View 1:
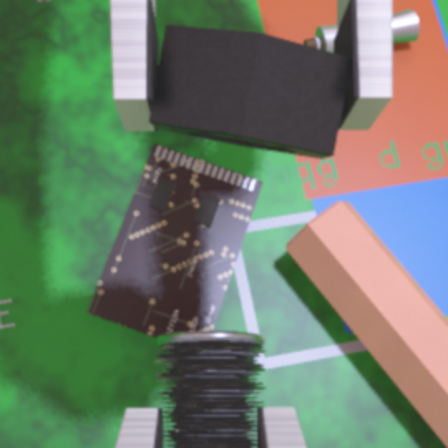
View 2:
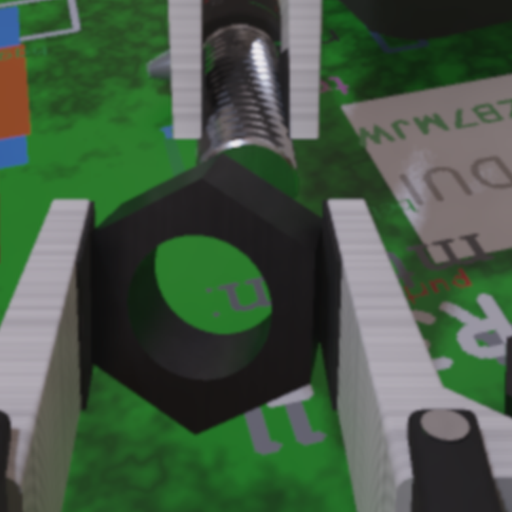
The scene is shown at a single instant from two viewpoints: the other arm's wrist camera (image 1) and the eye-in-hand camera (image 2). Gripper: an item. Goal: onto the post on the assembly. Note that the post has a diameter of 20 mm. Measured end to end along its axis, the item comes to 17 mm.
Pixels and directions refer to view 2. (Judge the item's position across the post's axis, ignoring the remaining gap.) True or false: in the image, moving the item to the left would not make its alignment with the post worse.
False
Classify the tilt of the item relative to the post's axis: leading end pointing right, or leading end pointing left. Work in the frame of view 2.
right
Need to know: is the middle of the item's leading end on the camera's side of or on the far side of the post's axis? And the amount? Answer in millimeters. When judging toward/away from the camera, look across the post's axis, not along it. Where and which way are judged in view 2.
camera's side, 6.0 mm
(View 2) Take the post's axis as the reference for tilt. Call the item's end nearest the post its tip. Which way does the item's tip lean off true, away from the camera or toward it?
Away
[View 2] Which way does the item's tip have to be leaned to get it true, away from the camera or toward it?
Toward
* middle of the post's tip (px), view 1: (210, 336)
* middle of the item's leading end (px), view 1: (240, 142)
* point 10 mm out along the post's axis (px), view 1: (210, 281)
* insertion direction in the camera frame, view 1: [0.01, 0.97, -0.26]
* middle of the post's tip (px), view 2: (247, 186)
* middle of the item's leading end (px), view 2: (219, 268)
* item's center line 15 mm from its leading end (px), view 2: (201, 303)
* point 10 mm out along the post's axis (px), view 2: (249, 215)
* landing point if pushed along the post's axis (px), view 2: (217, 159)
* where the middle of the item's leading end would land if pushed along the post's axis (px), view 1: (243, 332)
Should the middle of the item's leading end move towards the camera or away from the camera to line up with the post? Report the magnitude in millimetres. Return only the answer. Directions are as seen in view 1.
away, 5.6 mm
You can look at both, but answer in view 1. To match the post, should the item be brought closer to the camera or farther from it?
Farther
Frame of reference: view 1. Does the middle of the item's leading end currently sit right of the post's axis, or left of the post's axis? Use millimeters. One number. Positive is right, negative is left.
5.7
